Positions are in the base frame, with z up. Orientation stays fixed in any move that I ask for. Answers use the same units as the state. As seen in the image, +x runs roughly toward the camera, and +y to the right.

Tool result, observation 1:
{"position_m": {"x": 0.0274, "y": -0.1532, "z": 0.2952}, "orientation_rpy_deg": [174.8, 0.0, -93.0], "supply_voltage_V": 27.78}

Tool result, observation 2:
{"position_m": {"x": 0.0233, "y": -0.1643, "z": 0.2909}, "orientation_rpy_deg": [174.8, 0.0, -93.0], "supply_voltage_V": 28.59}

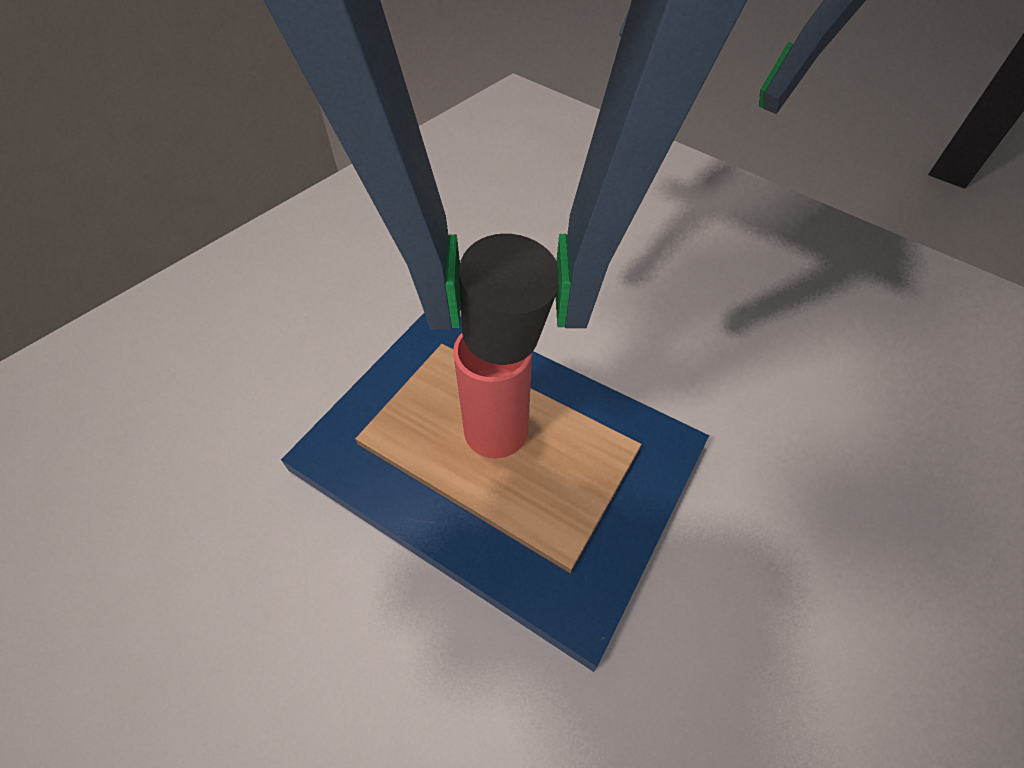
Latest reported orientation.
[174.8, 0.0, -93.0]
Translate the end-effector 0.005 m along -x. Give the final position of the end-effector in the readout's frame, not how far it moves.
{"x": 0.0183, "y": -0.1643, "z": 0.2909}
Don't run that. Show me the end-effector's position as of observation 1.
{"x": 0.0274, "y": -0.1532, "z": 0.2952}
